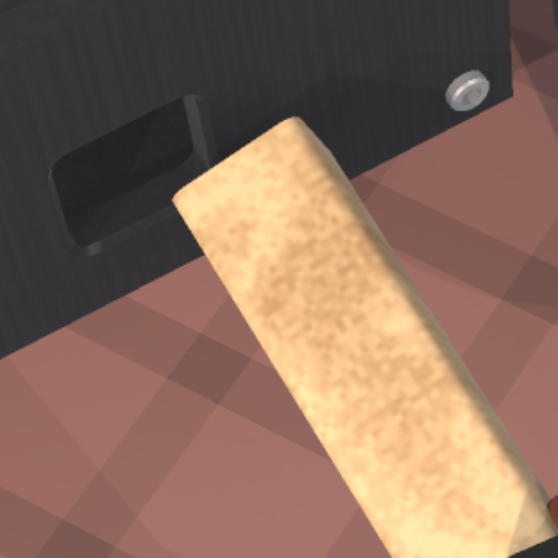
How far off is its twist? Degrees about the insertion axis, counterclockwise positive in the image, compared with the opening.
+18
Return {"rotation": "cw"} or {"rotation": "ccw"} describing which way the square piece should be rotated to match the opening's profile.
{"rotation": "cw"}
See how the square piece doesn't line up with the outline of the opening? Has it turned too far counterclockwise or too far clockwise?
counterclockwise
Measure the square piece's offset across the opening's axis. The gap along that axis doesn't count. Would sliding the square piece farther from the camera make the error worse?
Yes
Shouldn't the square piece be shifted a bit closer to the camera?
Yes
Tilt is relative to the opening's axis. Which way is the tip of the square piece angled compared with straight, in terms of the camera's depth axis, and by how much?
Toward the camera, 11°
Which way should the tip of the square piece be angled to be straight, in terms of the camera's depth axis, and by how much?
Away from the camera, 11°
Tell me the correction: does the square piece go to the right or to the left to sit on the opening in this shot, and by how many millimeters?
To the left, 9.0 millimeters
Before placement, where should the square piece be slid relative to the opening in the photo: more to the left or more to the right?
It should be slid more to the left.
